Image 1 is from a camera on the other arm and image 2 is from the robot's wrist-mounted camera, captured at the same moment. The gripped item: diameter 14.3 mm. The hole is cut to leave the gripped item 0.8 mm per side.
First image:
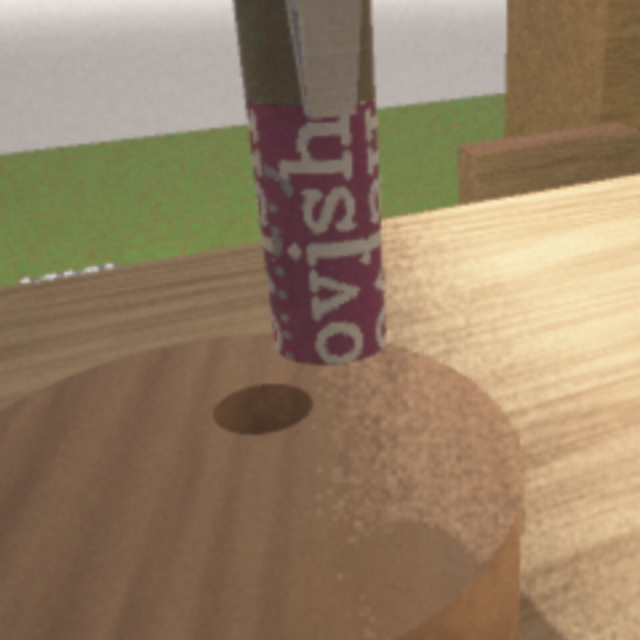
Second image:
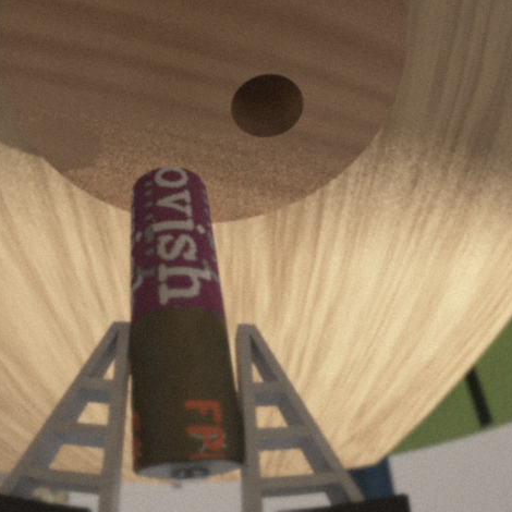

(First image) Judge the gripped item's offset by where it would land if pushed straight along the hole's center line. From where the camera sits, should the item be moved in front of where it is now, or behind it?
behind
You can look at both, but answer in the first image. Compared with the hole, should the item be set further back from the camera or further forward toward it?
Further back
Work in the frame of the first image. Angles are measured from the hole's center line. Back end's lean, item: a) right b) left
a
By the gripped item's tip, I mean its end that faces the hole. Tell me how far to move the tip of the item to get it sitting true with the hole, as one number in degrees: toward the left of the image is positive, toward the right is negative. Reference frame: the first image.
-2°
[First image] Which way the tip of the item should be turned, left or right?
It should be turned to the right.
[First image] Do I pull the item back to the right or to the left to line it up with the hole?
left
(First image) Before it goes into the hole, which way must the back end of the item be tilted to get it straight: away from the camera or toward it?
The back end must be tilted 4° toward the camera.
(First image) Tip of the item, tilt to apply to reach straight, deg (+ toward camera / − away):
-4°
